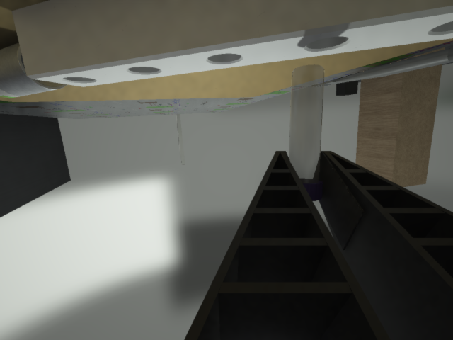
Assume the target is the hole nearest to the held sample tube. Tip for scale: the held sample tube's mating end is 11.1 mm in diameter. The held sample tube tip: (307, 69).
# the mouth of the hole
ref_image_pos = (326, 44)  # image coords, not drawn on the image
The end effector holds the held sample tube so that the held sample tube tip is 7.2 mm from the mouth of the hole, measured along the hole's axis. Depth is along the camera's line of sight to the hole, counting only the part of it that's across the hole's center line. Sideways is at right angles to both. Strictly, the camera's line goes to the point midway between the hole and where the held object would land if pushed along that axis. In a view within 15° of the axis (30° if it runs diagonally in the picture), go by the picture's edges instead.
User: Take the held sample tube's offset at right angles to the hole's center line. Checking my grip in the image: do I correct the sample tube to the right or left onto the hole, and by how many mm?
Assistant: Right, 5.8 mm
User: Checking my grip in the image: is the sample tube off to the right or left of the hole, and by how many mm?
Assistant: Left, 5.8 mm
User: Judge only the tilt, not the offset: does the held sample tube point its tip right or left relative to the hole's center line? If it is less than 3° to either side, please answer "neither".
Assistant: neither
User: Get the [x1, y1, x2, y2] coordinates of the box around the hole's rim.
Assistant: [306, 37, 348, 51]
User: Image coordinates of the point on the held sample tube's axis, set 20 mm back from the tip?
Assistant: (305, 126)
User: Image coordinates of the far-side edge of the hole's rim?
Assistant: (325, 50)
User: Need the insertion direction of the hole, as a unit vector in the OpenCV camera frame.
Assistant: [-0.06, -0.98, -0.21]
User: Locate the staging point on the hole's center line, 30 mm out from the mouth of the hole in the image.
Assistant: (323, 133)
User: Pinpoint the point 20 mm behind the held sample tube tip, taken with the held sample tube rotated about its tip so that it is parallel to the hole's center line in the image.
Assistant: (306, 126)
